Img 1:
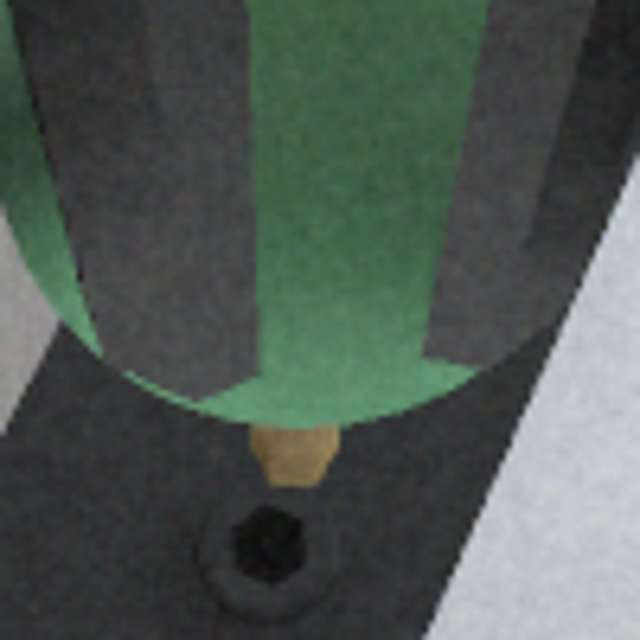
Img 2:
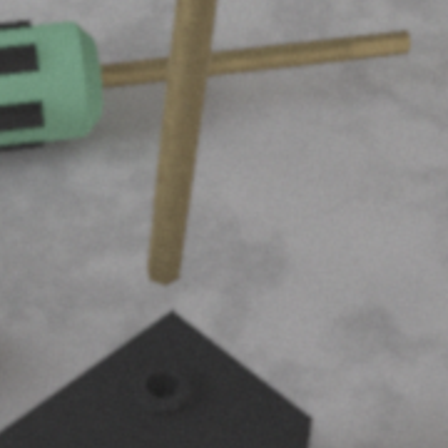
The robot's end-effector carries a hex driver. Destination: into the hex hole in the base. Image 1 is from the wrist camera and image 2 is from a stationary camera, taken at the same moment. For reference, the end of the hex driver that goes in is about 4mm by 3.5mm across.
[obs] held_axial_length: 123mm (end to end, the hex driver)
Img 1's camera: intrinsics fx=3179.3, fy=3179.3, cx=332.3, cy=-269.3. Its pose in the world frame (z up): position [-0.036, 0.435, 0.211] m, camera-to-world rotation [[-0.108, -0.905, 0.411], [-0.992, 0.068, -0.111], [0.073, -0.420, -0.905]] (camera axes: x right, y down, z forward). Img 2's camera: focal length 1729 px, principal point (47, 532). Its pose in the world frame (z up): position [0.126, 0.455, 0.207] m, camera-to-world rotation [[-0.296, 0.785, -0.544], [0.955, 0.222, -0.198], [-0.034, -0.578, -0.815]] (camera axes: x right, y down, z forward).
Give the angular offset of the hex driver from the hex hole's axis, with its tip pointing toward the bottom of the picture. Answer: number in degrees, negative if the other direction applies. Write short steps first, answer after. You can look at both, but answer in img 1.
Tip at (294, 448)
50 mm back along its center line: (299, 162)
If it were straight, that would be at (391, 109)
The difference has a component of 54.1 px toward the bottom of the picture
At about 30.34 px/mm, that's 54.1 / 30.34 = 1.8 mm
Its tail end leans asin(1.8 / 50) = 2° that way, so its tip points toward the top of the picture
=> -2
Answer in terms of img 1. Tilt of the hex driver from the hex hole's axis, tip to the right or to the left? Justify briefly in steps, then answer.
Tip at (294, 448)
50 mm back along its center line: (299, 162)
If it were straight, that would be at (391, 109)
The difference has a component of 91.5 px to the left
At about 31.49 px/mm, that's 91.5 / 31.49 = 2.9 mm
Its tail end leans asin(2.9 / 50) = 3° that way, so its tip points to the right
=> Right
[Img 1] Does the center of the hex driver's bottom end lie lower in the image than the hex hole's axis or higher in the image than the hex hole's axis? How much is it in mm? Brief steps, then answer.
Tip at (294, 448), hex hole at (269, 545)
Gap along the axis ≈ 19.8 mm
Pushed straight in, it lands at (270, 531)
Its miss has a component of 14.2 px toward the top of the picture
Scale that way ≈ 19.64 px/mm
Offset = 14.2 / 19.64 = 0.7 mm
=> 0.7 mm higher
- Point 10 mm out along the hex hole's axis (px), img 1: (280, 506)
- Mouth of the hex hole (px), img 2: (162, 385)
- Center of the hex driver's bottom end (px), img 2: (162, 275)
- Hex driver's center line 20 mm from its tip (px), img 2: (179, 137)
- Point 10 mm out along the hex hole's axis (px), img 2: (163, 329)
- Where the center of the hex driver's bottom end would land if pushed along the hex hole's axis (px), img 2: (159, 389)
